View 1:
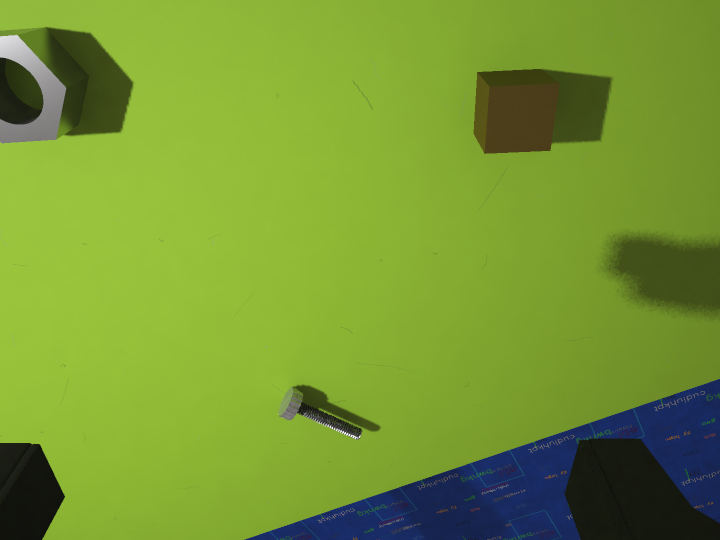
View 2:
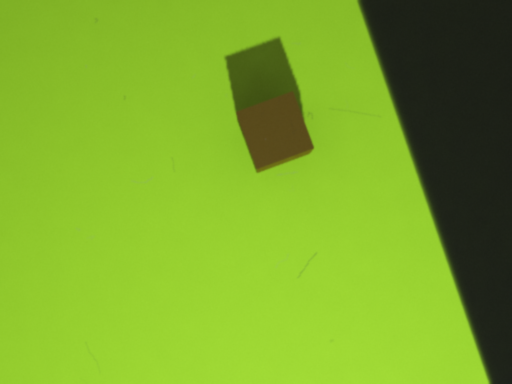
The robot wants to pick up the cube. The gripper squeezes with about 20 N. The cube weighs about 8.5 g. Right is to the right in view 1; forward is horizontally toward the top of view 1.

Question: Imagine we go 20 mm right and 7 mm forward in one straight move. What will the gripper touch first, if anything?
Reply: Nothing
